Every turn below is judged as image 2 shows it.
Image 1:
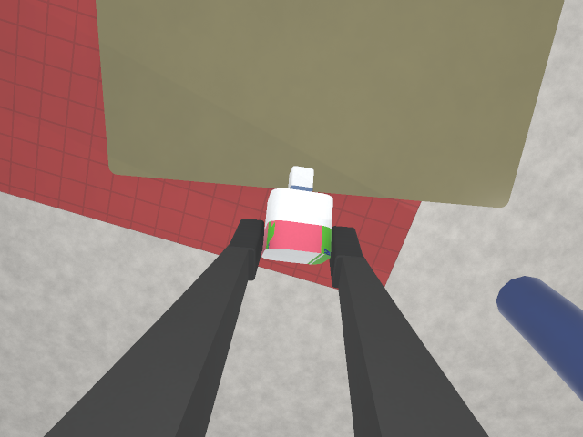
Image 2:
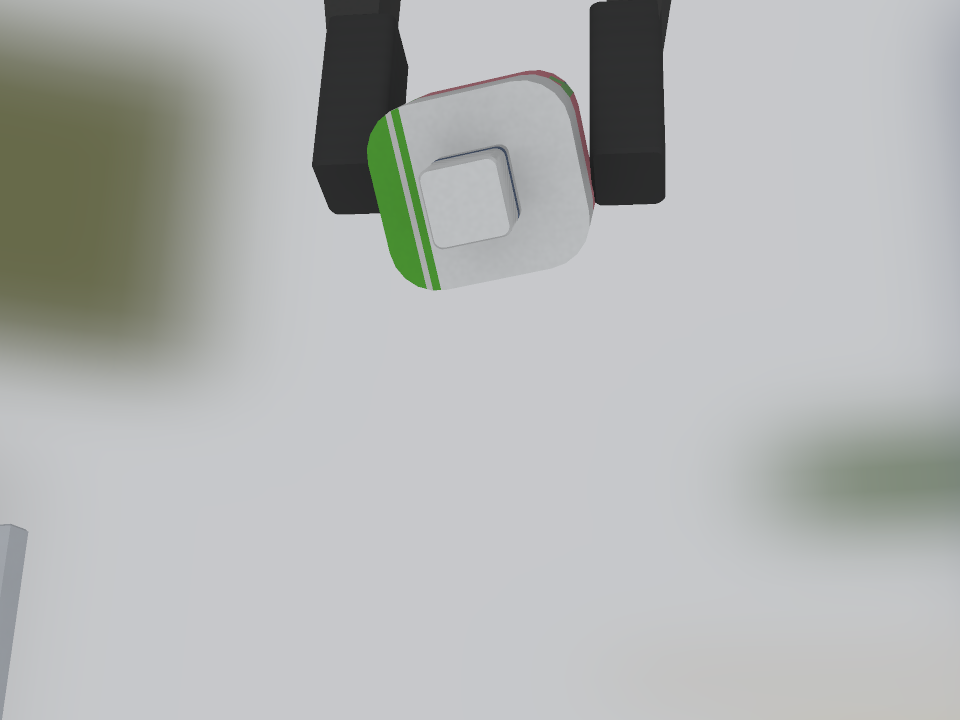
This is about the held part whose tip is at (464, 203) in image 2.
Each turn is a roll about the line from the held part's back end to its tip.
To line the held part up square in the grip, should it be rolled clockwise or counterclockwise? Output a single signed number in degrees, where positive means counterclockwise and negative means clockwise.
-10
